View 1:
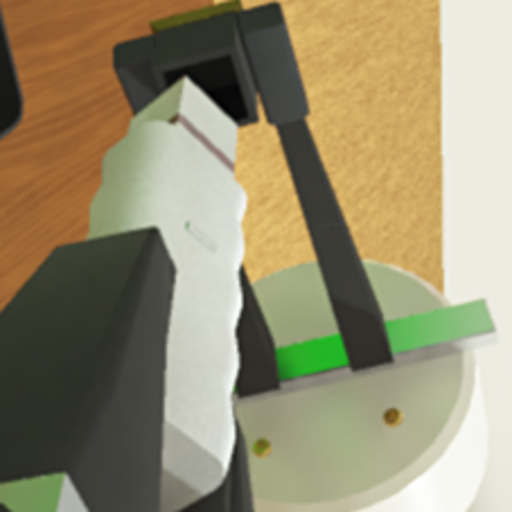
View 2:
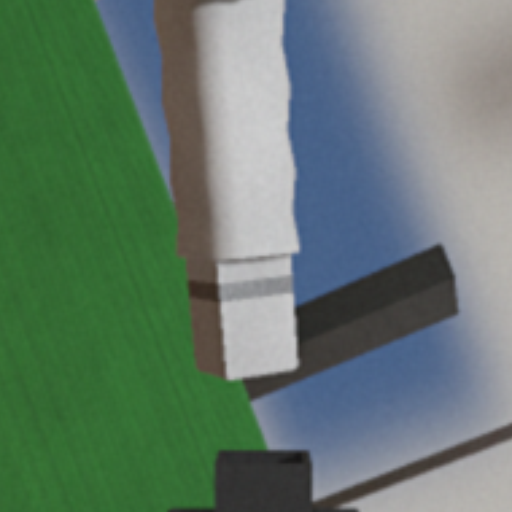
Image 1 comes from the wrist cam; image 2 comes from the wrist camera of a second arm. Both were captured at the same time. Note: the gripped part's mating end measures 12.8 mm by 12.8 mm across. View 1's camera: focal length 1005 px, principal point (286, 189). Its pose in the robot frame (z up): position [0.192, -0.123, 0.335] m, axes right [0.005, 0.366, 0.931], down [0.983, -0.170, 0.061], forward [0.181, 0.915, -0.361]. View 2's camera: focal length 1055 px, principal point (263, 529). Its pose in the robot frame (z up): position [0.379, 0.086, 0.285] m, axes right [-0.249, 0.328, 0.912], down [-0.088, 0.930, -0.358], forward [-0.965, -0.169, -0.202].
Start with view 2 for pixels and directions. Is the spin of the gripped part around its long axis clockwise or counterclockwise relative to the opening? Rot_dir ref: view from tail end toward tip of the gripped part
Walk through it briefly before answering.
Across its tip, its midline runs from (212, 375) to (278, 364)
Matched to the opening, that would run from (209, 372) to (282, 367)
So it's rolled about 26° counterclockwise
Answer: counterclockwise

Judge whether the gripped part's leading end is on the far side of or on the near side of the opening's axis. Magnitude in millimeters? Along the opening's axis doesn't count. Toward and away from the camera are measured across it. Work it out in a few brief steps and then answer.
View 2: tip at (246, 370), opening at (263, 457)
View 1: tip at (184, 121), opening at (206, 95)
Let g be the gap along the axis, d the offset away from view 2's camera, and s the offset to the right in view 2
s ≈ -2.9 mm
In view 2 it looks 14.6 mm out along the axis: 0.99 g + 0.16 d = 14.6
In view 1 it looks 4.6 mm out along the axis: 0.39 g - 0.87 d - 0.31 s = 4.6
Solving: g = 14.4 mm, d = 2.2 mm
Answer: 2.2 mm to the far side

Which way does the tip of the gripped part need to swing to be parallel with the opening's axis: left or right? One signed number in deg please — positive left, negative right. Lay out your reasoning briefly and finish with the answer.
Tip at (246, 370)
50 mm back along its center line: (220, 44)
If it were straight, that would be at (244, 49)
The difference has a component of 24.2 px left
At about 6.46 px/mm, that's 24.2 / 6.46 = 3.7 mm
Its tail end leans asin(3.7 / 50) = 4° that way, so its tip points right
Answer: 4

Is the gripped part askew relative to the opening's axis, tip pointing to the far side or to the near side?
far side

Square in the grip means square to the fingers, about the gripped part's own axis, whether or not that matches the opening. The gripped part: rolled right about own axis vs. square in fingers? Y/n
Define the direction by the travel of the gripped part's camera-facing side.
yes
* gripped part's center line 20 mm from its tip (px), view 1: (174, 187)
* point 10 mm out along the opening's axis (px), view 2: (263, 397)
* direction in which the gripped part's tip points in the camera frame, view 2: [0.07, 0.94, 0.32]
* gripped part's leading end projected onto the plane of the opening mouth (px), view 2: (246, 455)
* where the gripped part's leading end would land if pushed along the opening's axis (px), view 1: (187, 89)
